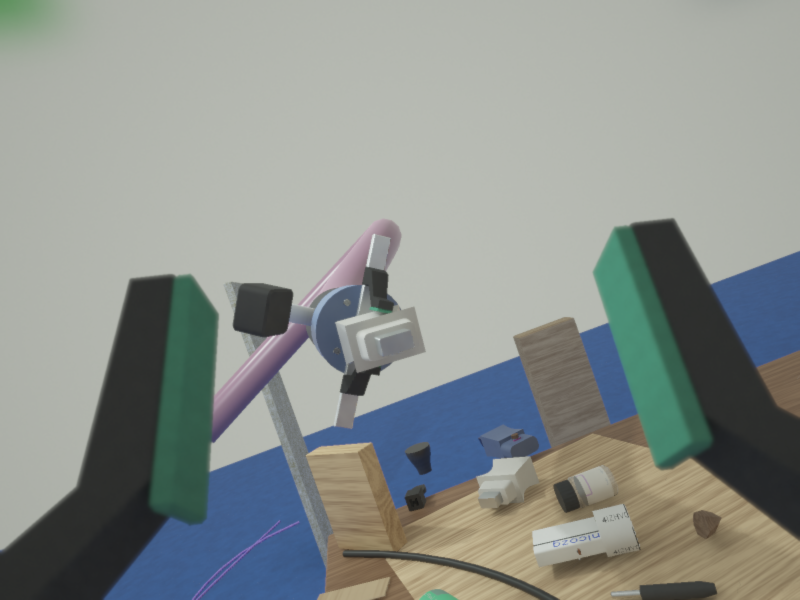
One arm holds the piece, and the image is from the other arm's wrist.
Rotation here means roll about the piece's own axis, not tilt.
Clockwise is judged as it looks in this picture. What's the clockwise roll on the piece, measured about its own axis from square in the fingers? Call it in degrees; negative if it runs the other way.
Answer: -26.5
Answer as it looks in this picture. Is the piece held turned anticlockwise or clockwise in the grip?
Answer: anticlockwise
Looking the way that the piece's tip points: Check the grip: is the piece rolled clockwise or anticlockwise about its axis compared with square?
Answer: clockwise
